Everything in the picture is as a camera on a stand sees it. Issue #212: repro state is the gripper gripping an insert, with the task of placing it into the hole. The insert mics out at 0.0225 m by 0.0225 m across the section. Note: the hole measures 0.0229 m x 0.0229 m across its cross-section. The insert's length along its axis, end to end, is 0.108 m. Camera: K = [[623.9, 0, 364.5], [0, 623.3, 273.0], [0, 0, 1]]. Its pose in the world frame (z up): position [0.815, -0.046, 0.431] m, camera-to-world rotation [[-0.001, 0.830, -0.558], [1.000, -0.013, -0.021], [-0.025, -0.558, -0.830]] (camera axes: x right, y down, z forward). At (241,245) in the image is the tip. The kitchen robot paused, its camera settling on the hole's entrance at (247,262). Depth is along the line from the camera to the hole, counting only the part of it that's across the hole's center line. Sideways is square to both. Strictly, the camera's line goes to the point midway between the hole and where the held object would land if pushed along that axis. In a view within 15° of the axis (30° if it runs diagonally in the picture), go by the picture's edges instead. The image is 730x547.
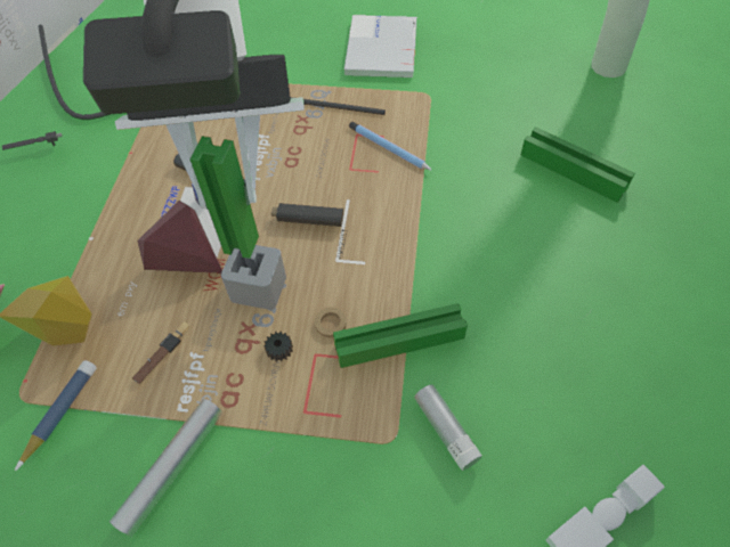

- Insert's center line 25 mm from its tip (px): (235,226)
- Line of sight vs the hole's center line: 36.8°
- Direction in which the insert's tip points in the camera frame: [0.02, 0.56, 0.83]
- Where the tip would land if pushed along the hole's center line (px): (248,265)
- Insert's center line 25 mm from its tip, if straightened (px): (235,226)

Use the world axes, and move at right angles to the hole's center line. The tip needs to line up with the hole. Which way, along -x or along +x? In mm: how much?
-x, 3.3 mm

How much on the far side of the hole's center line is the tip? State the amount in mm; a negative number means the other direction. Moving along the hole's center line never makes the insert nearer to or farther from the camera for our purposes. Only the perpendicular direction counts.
-3.5

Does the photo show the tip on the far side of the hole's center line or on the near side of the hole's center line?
Near side

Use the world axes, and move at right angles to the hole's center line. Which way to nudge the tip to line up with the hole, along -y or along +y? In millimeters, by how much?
-y, 1.2 mm

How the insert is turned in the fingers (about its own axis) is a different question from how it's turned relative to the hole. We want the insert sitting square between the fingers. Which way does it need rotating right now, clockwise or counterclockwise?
It needs rotating counterclockwise, by 19.9°.

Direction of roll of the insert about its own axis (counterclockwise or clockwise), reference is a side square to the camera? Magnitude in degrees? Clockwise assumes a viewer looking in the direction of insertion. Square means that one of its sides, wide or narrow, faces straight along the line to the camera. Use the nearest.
Clockwise, 32.7°

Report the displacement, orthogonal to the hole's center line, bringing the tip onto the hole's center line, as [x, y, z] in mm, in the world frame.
[-3.3, -1.2, 0.0]

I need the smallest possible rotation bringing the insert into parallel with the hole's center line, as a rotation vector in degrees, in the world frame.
[0, 0, 0]
